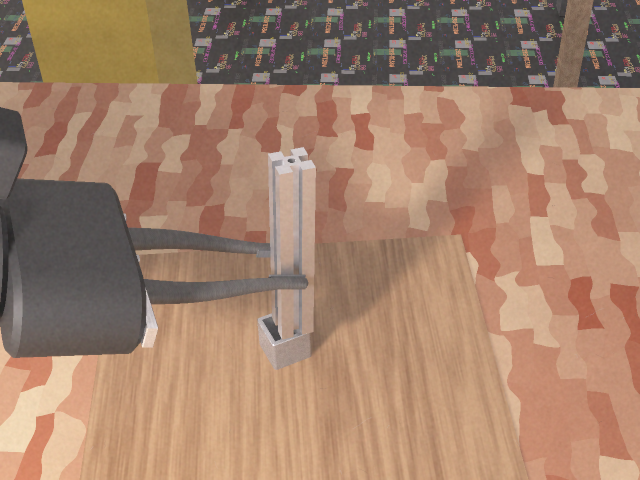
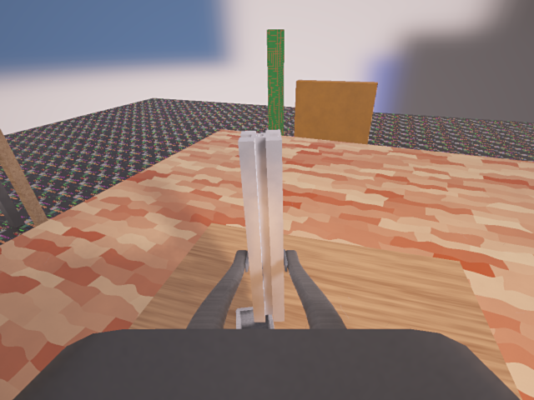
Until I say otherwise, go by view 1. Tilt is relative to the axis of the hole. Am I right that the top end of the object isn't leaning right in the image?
No

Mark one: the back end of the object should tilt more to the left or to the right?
left

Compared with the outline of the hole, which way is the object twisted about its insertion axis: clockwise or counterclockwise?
It's twisted clockwise.

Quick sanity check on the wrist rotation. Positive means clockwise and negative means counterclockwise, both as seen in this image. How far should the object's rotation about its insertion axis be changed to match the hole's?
-6°

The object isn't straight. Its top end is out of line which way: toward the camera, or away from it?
away

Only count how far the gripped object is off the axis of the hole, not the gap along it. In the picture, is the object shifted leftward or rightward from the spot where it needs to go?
It's shifted rightward.

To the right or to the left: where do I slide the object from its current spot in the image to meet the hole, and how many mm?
To the left, 5.5 mm

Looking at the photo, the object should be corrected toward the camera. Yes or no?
No

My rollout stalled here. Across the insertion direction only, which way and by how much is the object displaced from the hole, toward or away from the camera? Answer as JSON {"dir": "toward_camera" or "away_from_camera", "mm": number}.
{"dir": "toward_camera", "mm": 9.3}

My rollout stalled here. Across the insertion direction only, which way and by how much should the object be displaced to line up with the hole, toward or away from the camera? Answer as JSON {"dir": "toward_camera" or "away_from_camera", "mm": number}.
{"dir": "away_from_camera", "mm": 9.3}
